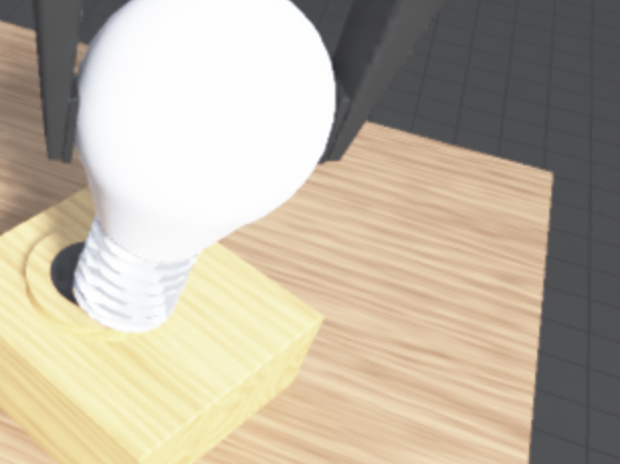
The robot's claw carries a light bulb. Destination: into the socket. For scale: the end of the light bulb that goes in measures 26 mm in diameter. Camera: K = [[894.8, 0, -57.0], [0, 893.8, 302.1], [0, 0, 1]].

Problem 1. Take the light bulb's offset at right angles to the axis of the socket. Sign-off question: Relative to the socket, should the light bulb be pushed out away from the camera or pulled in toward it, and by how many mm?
Out away from the camera, 17.4 mm
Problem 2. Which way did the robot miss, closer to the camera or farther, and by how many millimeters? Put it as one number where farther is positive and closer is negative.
-17.4 mm
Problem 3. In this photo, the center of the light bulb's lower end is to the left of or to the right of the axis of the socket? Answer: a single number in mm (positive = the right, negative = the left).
+6.9
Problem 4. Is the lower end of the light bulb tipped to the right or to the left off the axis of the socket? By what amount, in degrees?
left, 7°
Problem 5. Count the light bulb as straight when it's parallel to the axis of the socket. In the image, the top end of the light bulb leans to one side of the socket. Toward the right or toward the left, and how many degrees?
Toward the right, 7°
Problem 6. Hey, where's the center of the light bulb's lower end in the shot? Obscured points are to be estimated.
(121, 295)
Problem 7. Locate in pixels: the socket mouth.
(98, 274)
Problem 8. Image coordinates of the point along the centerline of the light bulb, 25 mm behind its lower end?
(151, 222)
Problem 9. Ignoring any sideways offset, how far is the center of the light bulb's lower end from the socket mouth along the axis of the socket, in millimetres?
11.7 mm
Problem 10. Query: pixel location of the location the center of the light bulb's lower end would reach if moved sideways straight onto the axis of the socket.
(104, 243)
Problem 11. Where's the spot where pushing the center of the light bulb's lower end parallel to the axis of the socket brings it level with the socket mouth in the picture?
(114, 326)
